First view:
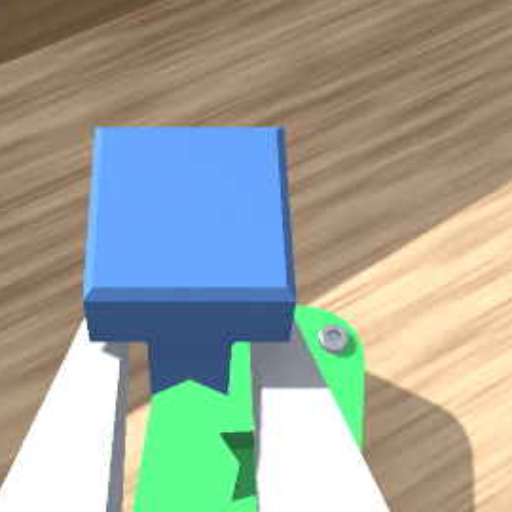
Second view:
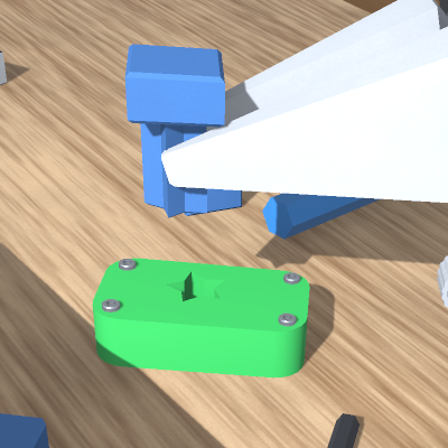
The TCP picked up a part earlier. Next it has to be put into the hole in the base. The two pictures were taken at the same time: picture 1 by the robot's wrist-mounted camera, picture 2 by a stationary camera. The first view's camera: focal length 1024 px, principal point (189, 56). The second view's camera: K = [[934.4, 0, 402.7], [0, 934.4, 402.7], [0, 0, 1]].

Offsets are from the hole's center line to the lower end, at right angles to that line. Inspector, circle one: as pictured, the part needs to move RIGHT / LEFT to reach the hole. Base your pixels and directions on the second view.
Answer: Right
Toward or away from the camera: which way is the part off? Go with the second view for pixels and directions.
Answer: Toward the camera
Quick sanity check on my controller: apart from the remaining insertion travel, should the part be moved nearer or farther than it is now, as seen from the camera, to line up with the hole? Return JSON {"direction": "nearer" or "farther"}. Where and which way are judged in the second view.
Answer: {"direction": "farther"}
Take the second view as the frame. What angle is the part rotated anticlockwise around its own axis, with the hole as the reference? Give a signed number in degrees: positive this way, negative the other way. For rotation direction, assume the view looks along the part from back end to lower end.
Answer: 9
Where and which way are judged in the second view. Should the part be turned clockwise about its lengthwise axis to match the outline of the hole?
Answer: yes
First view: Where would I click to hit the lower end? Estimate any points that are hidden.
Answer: (189, 347)
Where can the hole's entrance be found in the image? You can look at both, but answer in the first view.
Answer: (270, 458)
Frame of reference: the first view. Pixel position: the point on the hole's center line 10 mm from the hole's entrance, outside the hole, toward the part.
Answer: (274, 436)
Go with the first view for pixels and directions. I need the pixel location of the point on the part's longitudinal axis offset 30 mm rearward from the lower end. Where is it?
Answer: (189, 236)
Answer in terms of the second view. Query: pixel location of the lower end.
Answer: (179, 205)
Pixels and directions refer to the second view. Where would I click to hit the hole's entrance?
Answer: (196, 287)
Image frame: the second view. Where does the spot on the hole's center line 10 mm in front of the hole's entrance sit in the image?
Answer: (196, 256)
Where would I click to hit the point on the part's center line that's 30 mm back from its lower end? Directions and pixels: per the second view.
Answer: (176, 89)
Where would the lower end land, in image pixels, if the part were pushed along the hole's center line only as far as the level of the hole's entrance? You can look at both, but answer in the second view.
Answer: (181, 310)
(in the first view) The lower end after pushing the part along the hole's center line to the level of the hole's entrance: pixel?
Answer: (189, 431)
